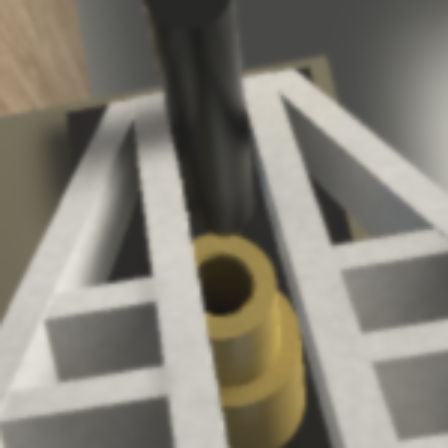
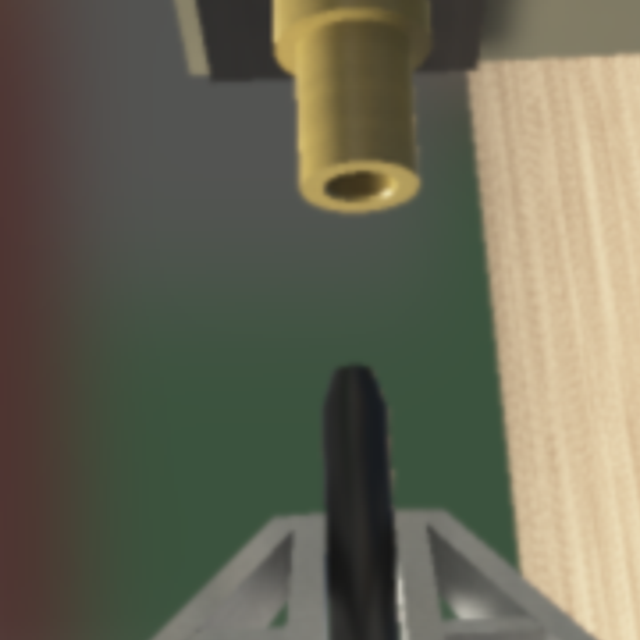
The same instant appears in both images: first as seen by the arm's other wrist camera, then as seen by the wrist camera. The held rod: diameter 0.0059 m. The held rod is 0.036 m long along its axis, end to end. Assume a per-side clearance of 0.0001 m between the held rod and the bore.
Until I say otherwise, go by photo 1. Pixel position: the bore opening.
(219, 285)
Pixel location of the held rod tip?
(223, 218)
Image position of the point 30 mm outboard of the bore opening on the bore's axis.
(193, 143)
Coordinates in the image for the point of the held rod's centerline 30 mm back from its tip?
(195, 36)
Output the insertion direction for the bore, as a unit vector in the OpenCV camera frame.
[0.20, 0.51, 0.84]
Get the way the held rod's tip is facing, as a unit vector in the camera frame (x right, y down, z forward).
[0.20, 0.51, 0.84]
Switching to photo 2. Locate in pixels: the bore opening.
(360, 187)
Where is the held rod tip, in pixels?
(353, 371)
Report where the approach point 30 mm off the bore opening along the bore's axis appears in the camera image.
(374, 502)
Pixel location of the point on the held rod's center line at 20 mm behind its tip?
(363, 596)
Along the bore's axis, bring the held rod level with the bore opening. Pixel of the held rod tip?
(344, 180)
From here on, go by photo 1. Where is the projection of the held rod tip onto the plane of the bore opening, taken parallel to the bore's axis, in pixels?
(236, 297)
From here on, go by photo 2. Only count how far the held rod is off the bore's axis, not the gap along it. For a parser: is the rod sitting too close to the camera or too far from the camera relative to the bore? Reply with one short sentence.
It is too close to the camera.
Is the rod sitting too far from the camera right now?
No
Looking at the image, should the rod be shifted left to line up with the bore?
No
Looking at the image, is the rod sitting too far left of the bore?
Yes
